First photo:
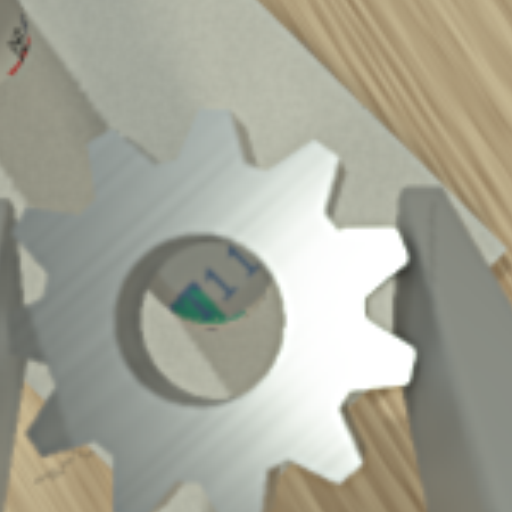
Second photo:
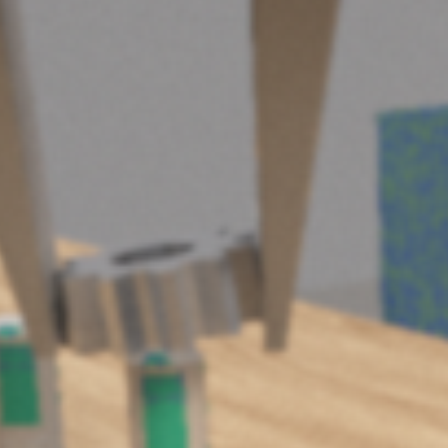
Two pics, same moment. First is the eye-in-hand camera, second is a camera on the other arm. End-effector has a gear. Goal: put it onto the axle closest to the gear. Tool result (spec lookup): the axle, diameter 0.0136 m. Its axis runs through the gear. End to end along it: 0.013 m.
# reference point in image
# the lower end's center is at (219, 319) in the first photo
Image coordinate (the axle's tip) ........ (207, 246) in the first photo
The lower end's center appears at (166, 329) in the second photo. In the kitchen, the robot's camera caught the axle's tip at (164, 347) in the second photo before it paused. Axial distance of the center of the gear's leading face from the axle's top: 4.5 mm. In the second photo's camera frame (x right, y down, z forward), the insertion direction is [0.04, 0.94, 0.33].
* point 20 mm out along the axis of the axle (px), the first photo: (202, 228)
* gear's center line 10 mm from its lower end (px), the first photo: (204, 320)
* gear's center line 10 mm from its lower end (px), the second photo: (155, 270)
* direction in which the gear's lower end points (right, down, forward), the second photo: [0.16, 0.92, 0.35]
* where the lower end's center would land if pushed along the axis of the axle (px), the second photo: (168, 356)
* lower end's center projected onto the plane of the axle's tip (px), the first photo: (219, 321)
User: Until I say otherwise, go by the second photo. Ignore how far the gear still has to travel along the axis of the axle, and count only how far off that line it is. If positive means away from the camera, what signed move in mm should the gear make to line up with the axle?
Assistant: +7 mm
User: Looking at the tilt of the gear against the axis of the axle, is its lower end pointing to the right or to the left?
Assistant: right
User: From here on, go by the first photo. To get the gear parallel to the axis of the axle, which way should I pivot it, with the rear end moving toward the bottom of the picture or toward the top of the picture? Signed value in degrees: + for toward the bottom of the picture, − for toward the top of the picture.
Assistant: -2
